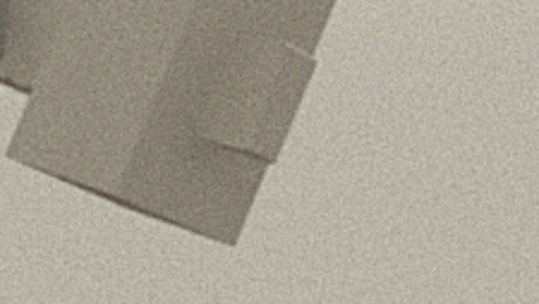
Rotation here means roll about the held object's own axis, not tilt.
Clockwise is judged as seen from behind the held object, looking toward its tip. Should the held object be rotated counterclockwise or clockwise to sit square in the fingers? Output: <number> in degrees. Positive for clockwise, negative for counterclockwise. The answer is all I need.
20
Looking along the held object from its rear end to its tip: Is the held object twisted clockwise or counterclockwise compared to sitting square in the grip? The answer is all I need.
counterclockwise
